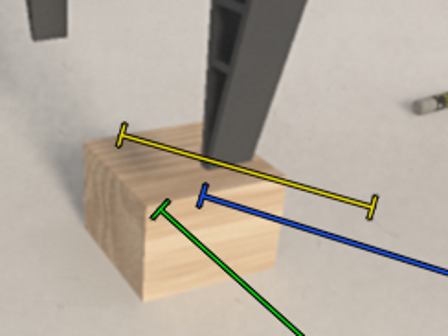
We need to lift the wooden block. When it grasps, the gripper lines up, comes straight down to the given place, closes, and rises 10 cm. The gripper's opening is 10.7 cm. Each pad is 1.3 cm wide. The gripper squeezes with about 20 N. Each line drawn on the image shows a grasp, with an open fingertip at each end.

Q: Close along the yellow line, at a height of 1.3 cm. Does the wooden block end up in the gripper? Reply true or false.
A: false
